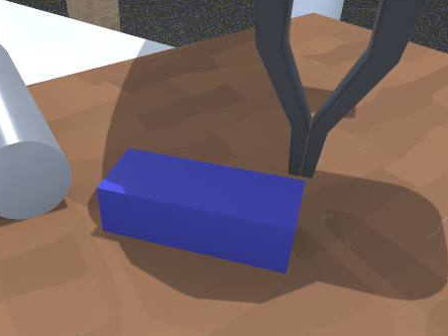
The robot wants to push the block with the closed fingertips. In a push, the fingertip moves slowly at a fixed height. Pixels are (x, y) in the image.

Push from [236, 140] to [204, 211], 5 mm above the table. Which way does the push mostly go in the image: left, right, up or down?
down

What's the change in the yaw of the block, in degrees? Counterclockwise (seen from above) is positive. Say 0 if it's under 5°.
0
